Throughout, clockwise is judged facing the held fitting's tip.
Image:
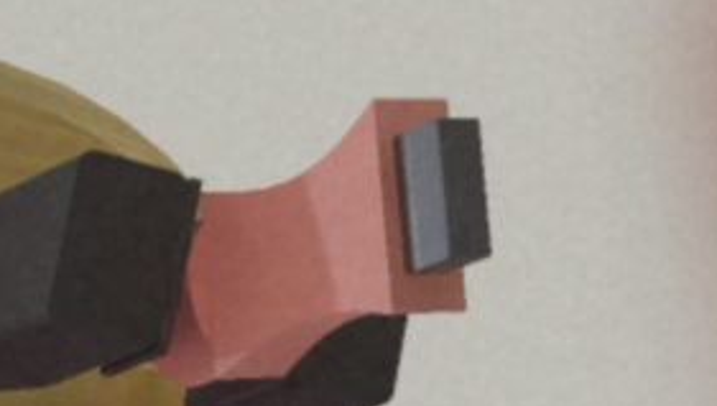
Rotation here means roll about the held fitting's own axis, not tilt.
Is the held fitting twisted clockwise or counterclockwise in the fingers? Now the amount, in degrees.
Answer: Counterclockwise, 16.1°
